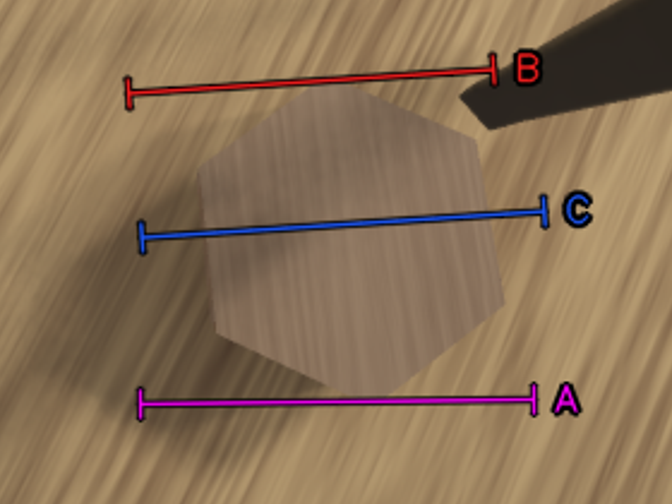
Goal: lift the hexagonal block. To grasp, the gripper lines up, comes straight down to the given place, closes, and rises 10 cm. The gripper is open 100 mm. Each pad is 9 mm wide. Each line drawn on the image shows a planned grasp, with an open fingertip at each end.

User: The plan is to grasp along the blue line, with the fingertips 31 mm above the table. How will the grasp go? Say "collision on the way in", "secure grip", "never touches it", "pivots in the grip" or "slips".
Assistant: secure grip
